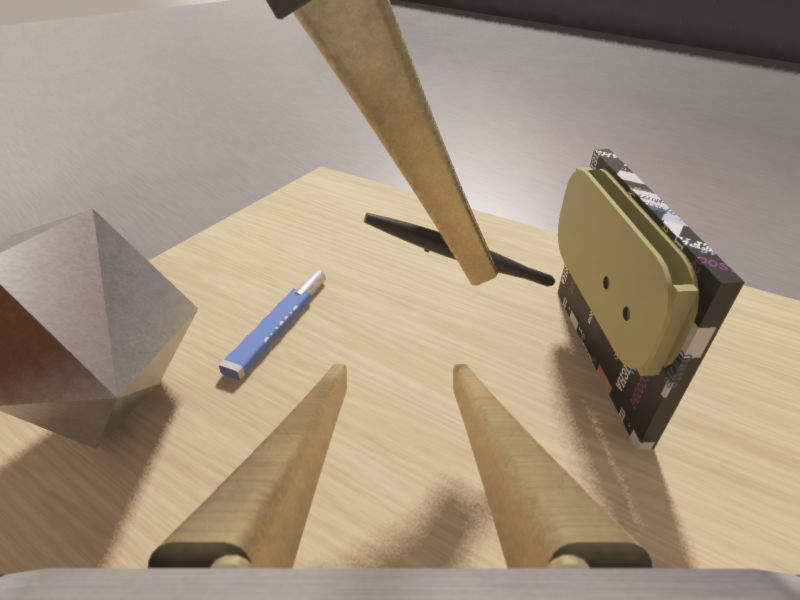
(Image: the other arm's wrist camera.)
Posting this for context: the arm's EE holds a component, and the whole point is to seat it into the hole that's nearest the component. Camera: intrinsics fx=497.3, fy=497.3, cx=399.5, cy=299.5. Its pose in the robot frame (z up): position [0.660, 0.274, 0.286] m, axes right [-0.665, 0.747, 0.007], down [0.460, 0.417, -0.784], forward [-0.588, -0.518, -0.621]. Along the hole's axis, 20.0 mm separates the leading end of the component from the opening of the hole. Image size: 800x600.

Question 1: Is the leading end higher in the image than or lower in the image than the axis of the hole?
higher

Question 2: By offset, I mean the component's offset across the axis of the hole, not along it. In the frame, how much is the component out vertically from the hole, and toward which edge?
1 mm, toward the top edge

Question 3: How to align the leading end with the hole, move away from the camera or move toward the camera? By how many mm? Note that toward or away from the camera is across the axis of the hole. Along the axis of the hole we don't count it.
away, 1 mm

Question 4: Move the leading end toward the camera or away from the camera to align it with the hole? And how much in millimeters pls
away, 1 mm

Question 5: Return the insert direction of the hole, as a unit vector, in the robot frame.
[-0.71, 0.70, 0.00]

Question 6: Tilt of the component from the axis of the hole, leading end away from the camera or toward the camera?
away

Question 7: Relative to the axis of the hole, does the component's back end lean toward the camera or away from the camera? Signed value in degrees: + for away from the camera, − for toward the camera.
-16

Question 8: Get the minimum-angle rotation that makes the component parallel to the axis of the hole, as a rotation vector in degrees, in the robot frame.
[17, 17, -1]

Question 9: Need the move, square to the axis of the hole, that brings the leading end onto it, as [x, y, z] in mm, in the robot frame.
[0.0, 0.0, -1.1]

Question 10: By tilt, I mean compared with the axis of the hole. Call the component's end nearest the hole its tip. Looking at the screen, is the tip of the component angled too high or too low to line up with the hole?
Too low

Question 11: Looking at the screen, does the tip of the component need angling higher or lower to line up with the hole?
Higher
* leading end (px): (553, 282)
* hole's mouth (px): (606, 282)
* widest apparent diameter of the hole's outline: 14 px
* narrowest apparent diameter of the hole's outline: 6 px
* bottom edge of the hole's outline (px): (606, 289)
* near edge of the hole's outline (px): (609, 282)
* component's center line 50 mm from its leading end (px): (429, 239)
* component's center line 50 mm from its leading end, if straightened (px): (415, 286)
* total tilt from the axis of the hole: 24°
